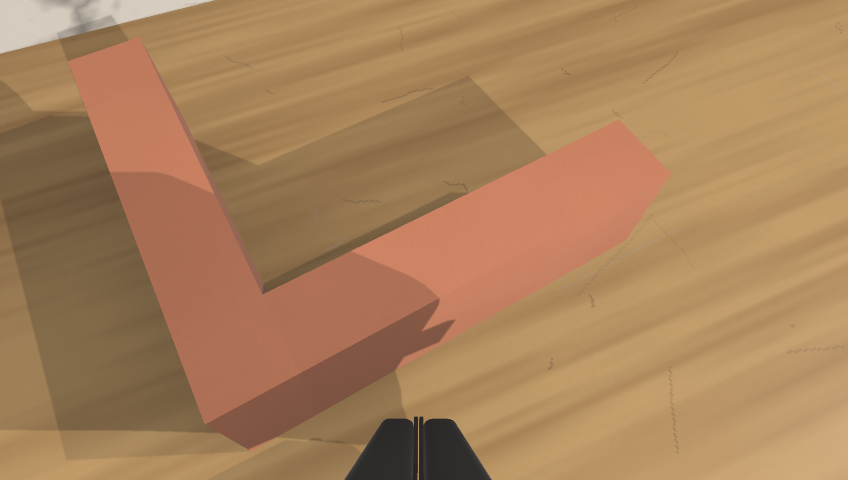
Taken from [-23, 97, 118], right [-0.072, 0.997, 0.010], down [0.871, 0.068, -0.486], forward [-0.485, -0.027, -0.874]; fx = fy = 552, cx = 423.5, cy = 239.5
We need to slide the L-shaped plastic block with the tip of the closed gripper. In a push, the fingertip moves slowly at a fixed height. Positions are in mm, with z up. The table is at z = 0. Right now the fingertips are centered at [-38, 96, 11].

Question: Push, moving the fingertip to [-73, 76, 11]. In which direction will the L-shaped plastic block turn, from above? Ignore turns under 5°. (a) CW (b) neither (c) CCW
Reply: b
